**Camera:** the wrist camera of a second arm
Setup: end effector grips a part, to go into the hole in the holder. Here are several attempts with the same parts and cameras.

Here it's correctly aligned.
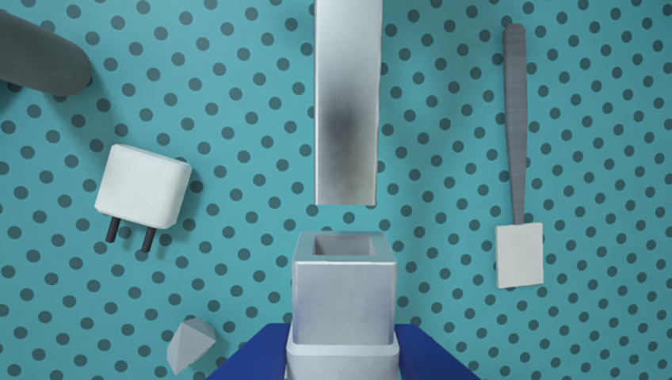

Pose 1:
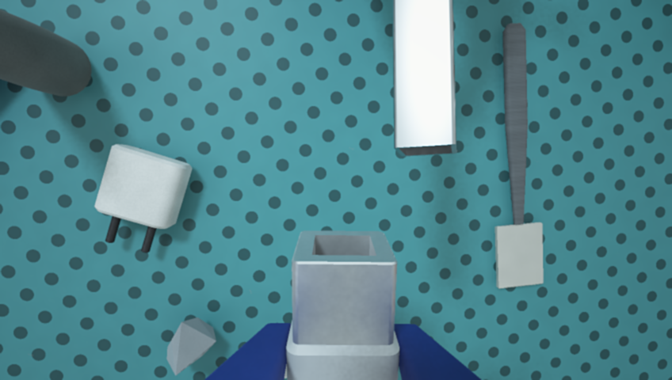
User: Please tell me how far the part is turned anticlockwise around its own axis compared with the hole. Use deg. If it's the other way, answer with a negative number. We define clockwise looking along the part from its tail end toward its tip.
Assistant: -20

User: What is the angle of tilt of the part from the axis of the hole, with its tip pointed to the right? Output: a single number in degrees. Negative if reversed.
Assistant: +3

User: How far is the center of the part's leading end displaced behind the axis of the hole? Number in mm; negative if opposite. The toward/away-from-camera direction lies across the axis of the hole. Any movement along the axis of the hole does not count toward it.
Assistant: +7.7

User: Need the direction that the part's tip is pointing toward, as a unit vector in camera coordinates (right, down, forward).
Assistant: [0.00, 1.00, -0.06]

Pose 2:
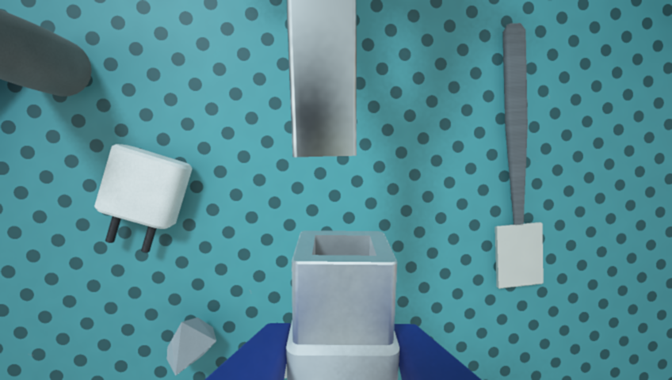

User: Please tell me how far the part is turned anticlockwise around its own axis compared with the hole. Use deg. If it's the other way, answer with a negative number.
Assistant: +6

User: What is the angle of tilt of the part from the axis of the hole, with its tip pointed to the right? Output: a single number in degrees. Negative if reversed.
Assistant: +2

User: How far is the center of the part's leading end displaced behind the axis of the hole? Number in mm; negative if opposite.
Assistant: -0.3

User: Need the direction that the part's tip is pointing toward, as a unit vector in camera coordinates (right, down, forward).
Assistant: [0.01, 0.98, 0.21]

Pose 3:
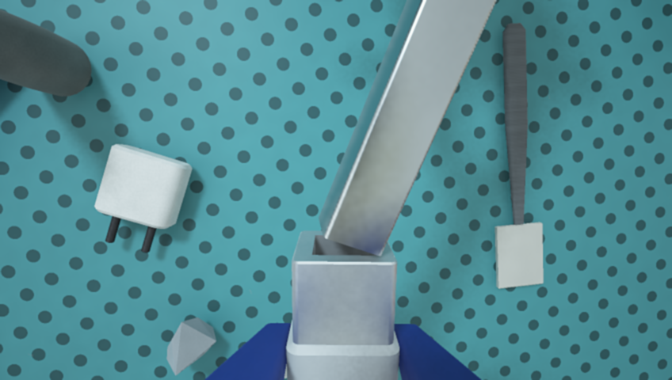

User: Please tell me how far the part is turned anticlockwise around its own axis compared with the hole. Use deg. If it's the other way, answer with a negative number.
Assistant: +8

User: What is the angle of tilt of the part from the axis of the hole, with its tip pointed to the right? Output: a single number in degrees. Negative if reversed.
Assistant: -21

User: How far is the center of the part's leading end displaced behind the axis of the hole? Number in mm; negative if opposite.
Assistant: -3.5

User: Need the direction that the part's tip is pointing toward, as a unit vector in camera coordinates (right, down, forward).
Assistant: [-0.37, 0.91, 0.18]

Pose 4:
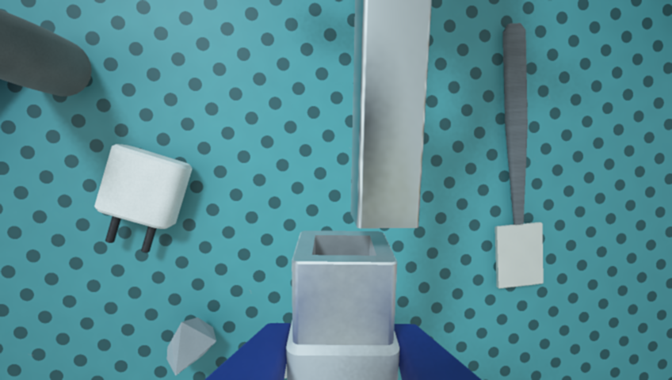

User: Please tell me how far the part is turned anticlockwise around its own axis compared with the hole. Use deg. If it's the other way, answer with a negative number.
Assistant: +4

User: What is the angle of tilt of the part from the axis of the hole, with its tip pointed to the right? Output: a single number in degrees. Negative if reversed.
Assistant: 0

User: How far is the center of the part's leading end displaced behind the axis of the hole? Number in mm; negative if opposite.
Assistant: -0.4

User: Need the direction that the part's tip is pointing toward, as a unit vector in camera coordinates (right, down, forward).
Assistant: [-0.01, 0.98, 0.18]

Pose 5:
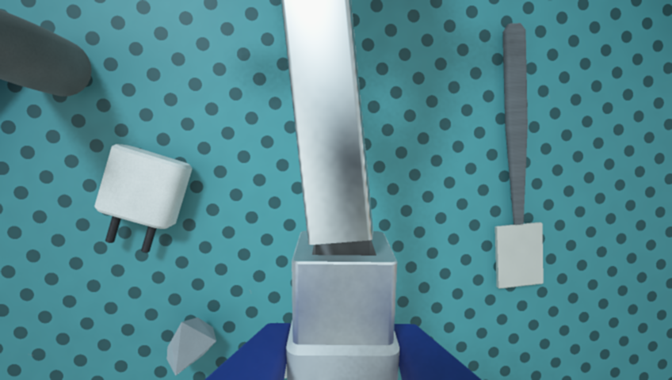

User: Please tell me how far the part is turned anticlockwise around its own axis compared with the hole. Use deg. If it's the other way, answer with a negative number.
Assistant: -7

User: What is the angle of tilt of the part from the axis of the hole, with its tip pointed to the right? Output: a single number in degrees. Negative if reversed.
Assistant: +7

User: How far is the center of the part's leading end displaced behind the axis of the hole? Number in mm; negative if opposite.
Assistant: -5.2

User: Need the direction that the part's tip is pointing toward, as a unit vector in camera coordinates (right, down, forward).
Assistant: [0.10, 0.99, 0.08]

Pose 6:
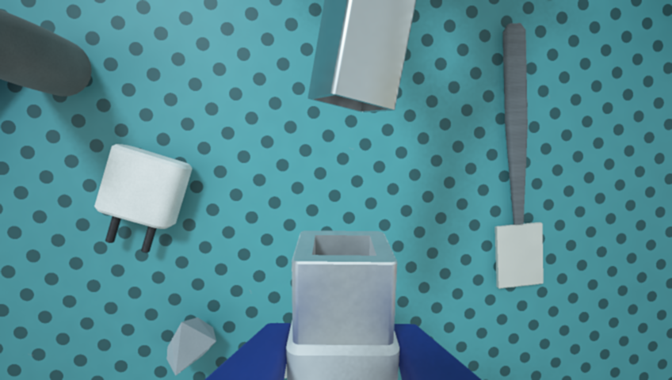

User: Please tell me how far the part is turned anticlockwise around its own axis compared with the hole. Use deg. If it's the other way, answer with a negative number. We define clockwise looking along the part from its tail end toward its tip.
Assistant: +24

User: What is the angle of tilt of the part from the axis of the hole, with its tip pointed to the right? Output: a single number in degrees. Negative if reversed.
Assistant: -9

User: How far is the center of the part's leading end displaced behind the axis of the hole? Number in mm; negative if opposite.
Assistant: -9.5

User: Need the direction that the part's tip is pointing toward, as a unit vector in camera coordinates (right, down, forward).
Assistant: [-0.18, 0.98, 0.10]

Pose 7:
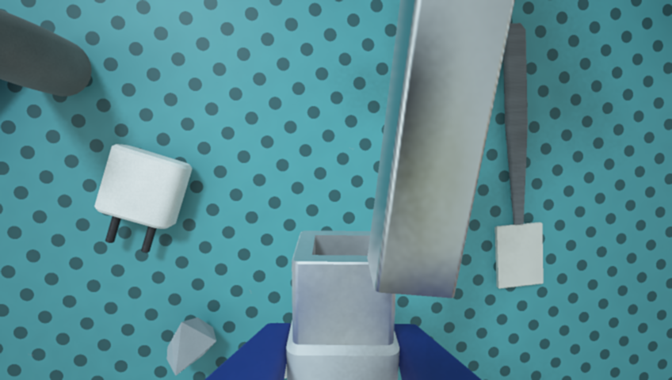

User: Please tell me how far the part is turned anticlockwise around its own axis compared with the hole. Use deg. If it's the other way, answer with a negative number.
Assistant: 0

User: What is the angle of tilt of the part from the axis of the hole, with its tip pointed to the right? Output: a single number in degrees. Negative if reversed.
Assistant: -5

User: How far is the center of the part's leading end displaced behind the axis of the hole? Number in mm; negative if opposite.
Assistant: -20.1

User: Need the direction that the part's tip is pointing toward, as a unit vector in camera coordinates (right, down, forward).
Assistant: [-0.09, 0.96, 0.26]
